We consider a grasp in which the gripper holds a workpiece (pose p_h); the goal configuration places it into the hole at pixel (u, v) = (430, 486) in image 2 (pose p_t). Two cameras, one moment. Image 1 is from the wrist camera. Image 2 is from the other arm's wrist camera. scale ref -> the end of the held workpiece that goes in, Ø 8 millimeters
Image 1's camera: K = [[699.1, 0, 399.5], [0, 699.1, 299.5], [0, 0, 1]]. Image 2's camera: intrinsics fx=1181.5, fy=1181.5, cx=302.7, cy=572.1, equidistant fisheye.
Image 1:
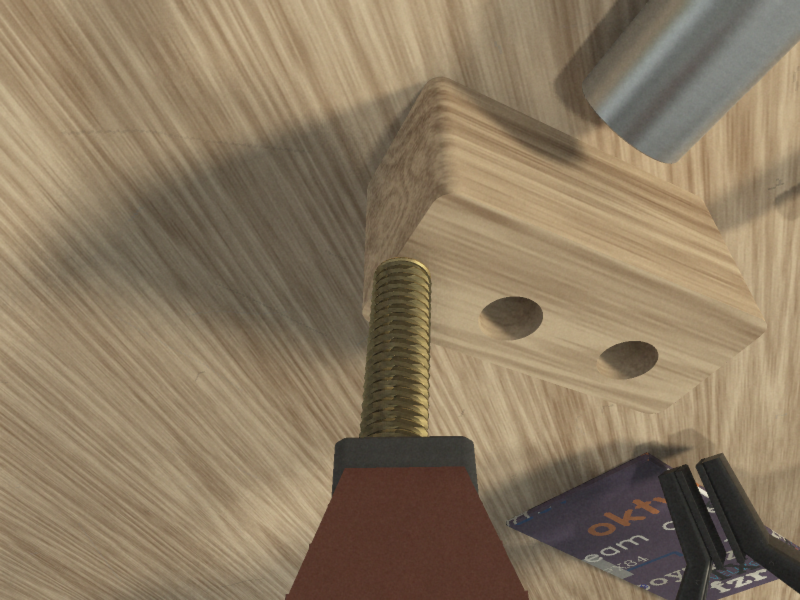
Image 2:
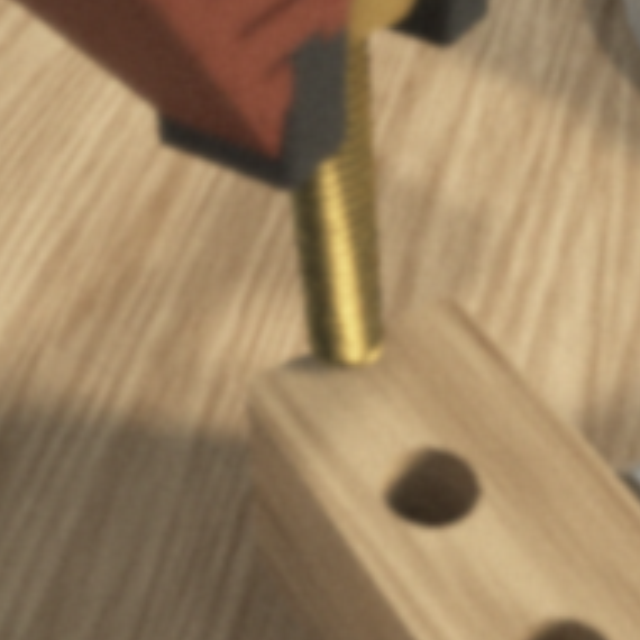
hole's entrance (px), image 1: [510, 319]
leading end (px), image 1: [402, 275]
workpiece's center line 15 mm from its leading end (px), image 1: [397, 365]
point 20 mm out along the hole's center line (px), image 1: [529, 433]
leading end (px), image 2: [345, 342]
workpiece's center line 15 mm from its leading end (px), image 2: [336, 234]
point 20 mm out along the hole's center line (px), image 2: [449, 339]
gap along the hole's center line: 0.1 cm
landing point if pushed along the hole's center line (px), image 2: [345, 350]
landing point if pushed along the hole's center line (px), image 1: [402, 269]

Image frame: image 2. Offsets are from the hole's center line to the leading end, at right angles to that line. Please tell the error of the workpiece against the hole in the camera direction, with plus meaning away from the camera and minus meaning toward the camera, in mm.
+16 mm

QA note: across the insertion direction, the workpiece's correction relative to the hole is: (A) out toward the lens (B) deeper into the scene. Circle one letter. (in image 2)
A

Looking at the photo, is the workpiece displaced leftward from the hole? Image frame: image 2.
Yes

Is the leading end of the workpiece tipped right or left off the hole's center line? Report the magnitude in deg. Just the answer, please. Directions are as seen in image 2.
right, 4°

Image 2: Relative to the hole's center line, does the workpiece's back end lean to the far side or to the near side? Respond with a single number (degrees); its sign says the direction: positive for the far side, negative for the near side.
-2

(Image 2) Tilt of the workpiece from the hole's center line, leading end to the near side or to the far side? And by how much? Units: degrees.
far side, 2°
